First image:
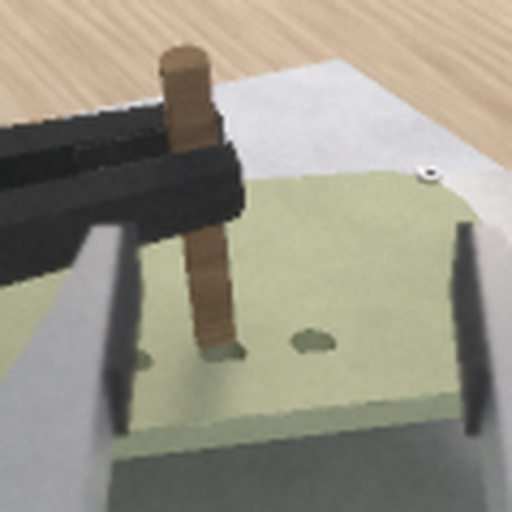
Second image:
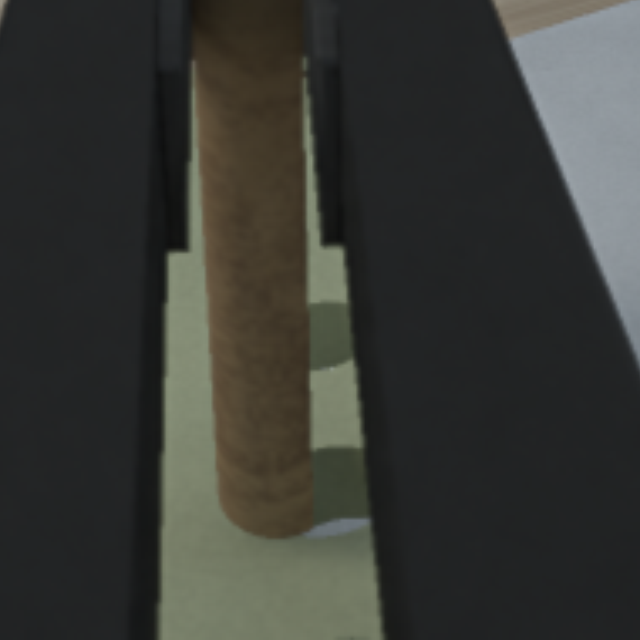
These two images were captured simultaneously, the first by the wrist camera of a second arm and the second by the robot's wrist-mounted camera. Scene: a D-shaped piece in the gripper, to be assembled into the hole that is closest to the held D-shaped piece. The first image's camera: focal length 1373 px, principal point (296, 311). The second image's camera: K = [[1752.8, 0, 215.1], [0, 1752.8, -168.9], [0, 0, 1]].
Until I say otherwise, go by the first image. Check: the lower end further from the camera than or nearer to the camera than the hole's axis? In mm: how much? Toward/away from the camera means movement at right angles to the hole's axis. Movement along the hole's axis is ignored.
Further, 3.1 mm
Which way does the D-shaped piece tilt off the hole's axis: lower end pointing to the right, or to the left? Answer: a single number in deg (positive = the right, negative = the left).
+8
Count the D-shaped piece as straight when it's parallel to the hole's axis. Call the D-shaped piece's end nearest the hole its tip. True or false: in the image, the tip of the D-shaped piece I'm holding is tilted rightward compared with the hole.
True
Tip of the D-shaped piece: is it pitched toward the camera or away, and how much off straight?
Away, 12°
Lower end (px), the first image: (215, 337)
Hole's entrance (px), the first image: (223, 352)
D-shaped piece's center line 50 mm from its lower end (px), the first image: (193, 138)
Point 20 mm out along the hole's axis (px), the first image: (230, 266)
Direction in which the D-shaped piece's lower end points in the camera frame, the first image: [0.03, 0.69, 0.72]
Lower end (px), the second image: (277, 489)
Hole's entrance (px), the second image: (328, 489)
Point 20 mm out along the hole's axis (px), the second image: (275, 237)
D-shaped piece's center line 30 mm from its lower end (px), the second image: (264, 140)
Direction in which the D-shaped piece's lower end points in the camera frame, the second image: [0.04, 0.88, 0.47]
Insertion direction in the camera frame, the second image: [0.19, 0.94, 0.29]
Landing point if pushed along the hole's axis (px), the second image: (279, 503)
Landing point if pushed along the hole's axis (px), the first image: (215, 342)
